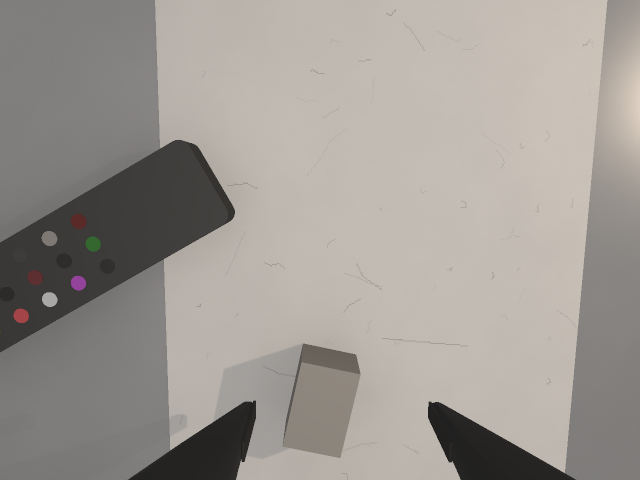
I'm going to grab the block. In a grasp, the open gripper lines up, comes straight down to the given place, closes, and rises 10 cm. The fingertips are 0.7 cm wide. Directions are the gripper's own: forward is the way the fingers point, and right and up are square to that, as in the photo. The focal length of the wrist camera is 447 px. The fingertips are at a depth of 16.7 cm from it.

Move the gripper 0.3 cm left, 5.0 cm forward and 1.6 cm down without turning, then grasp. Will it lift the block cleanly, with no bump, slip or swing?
Yes.

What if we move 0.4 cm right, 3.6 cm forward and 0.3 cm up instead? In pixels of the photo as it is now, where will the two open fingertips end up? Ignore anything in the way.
(275, 362) and (417, 363)

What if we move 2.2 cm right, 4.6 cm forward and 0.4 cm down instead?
(315, 369) and (449, 369)

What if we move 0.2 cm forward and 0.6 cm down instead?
(257, 421) and (425, 421)

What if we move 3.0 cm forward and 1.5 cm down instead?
(265, 406) and (410, 407)
